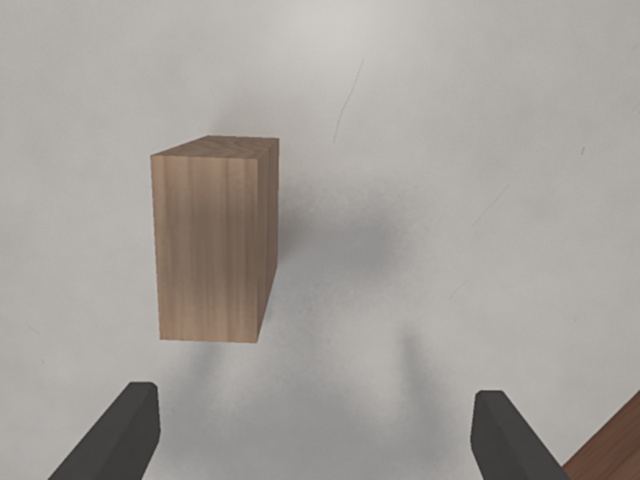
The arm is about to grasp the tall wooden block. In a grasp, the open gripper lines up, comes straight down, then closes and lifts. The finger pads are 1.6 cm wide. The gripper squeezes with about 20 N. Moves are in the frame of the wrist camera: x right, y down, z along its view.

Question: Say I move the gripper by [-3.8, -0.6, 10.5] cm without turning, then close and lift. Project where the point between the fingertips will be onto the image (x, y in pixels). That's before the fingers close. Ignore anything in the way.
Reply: [229, 317]

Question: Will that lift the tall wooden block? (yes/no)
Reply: no

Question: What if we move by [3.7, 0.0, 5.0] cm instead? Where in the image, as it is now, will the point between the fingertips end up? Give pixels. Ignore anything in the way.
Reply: [430, 360]

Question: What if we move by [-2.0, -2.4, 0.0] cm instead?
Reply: [228, 304]
